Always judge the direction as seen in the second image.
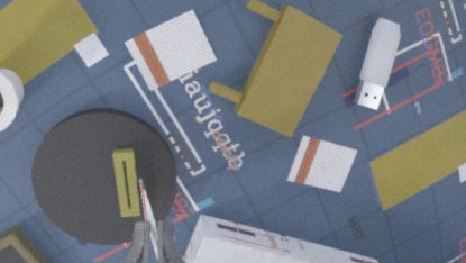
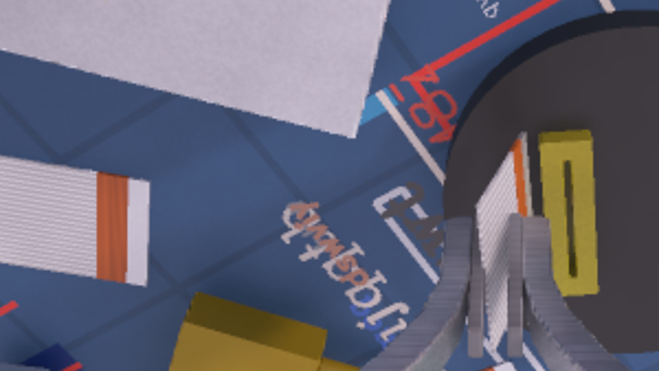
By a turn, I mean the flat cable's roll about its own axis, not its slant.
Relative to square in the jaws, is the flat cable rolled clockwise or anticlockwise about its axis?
Anticlockwise
